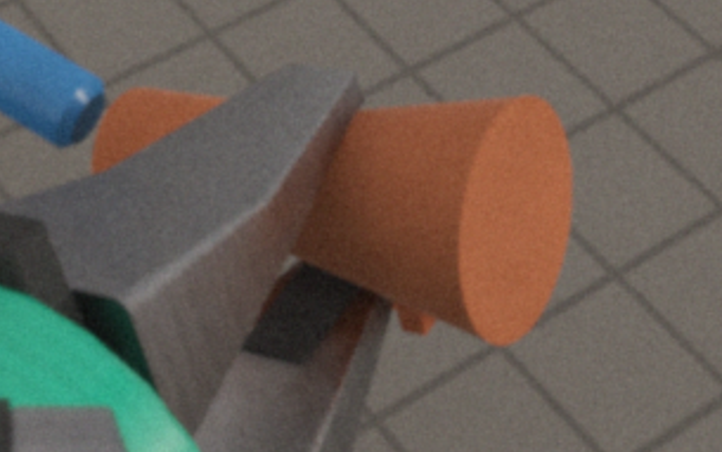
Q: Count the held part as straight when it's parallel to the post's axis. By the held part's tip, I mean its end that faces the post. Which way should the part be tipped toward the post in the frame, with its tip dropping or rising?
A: rising
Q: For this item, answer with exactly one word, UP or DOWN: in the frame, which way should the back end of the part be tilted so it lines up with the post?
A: DOWN
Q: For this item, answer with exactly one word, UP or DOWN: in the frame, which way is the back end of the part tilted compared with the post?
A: UP
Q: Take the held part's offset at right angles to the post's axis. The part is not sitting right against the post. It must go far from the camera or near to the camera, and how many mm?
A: Near to the camera, by 2 mm.
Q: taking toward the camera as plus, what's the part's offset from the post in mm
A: -2 mm
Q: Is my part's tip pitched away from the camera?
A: Yes.
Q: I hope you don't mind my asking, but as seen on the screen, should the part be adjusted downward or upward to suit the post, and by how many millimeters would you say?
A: Upward, 1 mm
